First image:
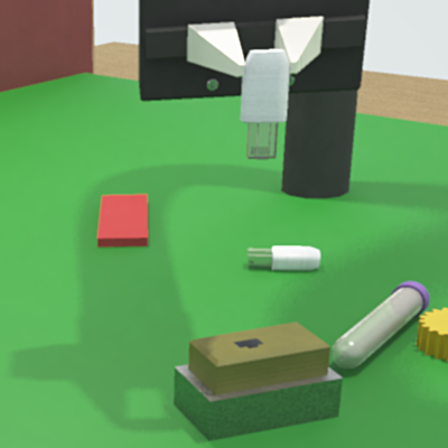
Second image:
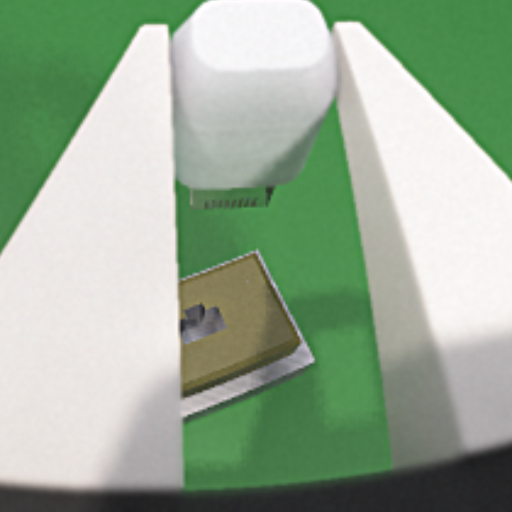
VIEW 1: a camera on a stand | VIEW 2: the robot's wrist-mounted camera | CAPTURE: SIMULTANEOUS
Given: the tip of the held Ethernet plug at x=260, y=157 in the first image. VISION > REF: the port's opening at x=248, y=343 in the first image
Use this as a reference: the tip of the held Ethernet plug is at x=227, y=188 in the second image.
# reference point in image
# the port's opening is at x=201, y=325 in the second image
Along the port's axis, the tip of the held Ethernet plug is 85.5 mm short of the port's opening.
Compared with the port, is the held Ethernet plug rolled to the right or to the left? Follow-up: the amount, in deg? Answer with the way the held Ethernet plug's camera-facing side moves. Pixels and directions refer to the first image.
21° left
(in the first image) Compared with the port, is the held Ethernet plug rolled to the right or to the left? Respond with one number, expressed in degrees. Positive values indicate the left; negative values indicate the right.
21
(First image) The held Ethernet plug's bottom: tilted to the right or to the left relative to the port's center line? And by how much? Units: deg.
0°
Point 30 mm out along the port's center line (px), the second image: x=208, y=291
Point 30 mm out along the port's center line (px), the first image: x=252, y=281
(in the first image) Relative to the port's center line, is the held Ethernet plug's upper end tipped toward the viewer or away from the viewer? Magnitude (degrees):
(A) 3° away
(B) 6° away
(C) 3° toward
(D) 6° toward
B
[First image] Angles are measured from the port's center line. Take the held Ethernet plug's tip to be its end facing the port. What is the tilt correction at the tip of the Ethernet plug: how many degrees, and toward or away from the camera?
6° away from the camera
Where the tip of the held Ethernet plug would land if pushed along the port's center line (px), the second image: x=198, y=329
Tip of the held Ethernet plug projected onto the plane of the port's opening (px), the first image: x=249, y=341
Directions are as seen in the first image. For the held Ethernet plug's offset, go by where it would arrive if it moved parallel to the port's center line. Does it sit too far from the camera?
Yes.
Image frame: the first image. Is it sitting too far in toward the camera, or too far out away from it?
Too far out away from it
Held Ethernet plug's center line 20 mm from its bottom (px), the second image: x=239, y=133
